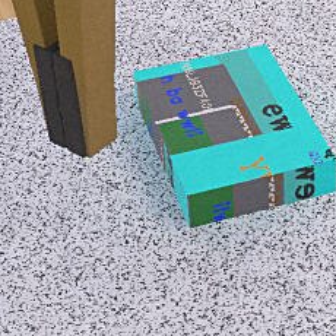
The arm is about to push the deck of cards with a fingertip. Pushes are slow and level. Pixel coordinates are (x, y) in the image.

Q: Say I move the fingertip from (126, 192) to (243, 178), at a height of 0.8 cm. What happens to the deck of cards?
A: It slides, and turns counterclockwise by about 35° (seen from above).
